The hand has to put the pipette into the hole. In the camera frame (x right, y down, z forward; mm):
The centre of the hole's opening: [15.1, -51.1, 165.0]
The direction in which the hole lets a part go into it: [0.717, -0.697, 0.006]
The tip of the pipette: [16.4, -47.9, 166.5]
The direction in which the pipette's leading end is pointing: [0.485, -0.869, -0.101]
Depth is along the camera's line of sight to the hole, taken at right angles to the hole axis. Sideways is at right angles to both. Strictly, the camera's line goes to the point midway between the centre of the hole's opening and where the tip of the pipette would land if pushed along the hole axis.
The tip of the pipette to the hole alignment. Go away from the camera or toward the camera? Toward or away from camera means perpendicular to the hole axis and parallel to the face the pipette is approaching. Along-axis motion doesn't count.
Toward
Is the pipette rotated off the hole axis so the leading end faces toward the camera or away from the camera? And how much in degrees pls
Toward, 4°
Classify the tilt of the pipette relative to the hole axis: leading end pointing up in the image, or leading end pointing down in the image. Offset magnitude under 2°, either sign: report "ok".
Up
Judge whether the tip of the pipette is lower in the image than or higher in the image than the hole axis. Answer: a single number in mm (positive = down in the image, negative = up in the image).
+3
